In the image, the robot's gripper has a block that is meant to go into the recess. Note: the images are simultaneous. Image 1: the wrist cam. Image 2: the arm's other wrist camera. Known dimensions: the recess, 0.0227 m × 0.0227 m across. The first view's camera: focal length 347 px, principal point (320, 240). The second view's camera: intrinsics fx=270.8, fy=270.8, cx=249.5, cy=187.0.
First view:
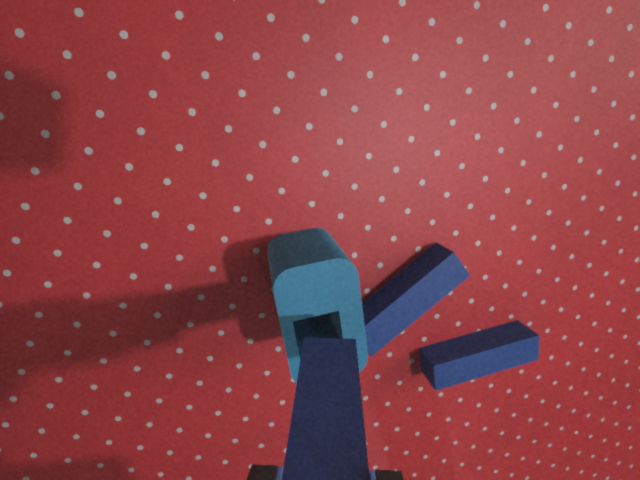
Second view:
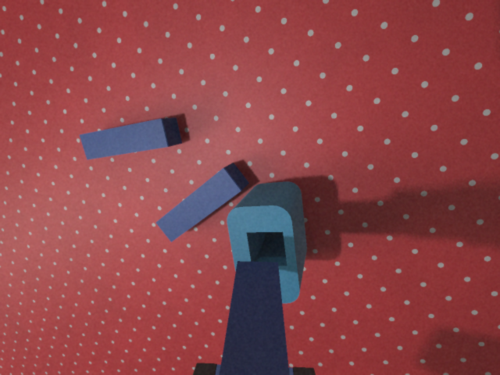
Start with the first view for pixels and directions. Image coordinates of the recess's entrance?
(319, 336)
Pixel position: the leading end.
(329, 359)
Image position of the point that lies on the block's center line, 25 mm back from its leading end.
(328, 403)
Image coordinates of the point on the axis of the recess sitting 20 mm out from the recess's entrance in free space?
(328, 361)
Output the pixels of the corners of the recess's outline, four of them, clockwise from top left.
(292, 321), (338, 310), (344, 350), (300, 361)
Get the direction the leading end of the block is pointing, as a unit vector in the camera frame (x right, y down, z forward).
[0.04, -0.29, 0.96]
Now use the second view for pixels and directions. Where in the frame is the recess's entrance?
(266, 249)
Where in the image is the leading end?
(257, 278)
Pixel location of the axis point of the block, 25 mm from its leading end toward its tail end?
(256, 312)
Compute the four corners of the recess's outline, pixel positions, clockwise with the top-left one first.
(246, 232), (282, 231), (287, 266), (251, 265)
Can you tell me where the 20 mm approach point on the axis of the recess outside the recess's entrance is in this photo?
(258, 266)
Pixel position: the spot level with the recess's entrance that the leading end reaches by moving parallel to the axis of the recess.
(267, 255)
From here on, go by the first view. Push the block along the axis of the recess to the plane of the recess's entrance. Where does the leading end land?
(318, 328)
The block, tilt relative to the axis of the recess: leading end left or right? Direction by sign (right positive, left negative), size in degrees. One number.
+13
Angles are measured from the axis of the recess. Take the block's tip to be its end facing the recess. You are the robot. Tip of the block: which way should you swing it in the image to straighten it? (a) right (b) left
b
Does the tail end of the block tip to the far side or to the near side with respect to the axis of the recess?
near side
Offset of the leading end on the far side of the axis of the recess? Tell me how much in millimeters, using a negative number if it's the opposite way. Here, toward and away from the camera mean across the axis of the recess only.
-4.2
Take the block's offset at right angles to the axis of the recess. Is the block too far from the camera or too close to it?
Too close to the camera, by 4.2 mm.
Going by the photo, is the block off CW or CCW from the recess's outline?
It's off 9° CW.
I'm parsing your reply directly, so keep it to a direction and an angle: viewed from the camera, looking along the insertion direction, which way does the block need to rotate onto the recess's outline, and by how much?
counterclockwise 9°
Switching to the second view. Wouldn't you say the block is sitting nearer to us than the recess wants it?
No
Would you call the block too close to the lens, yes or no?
No
